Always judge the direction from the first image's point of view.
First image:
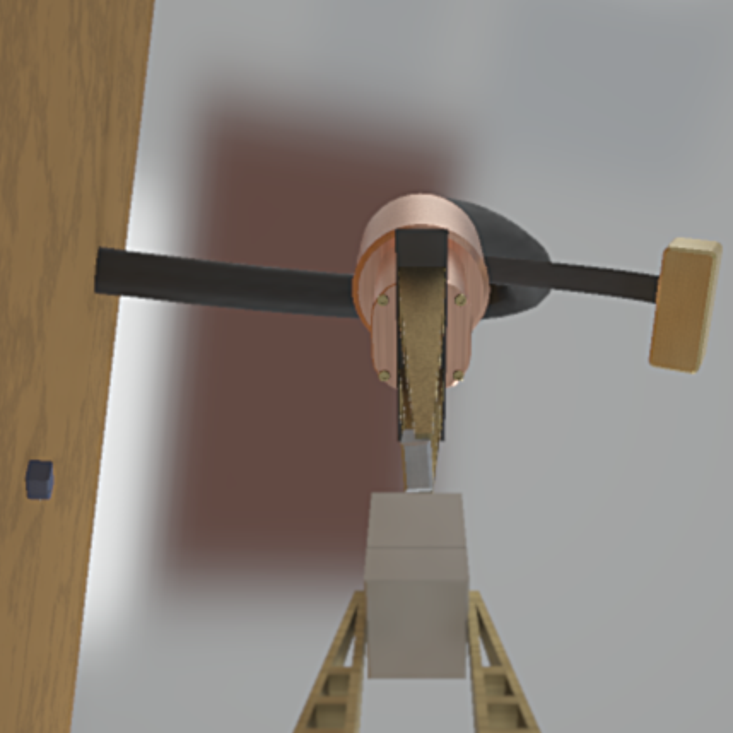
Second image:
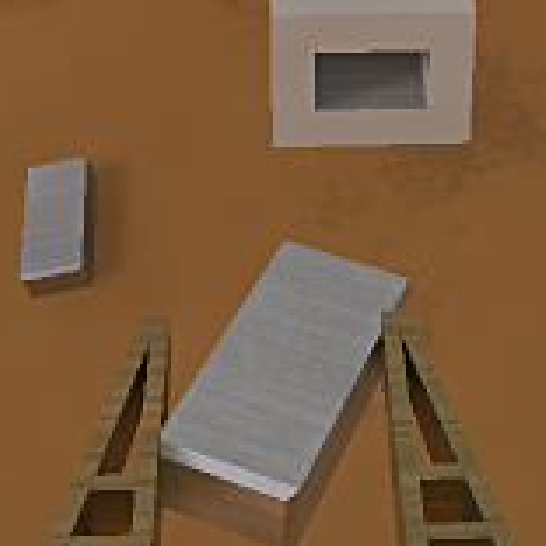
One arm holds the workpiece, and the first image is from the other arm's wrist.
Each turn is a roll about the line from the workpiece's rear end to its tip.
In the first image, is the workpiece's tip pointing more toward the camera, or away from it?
Toward
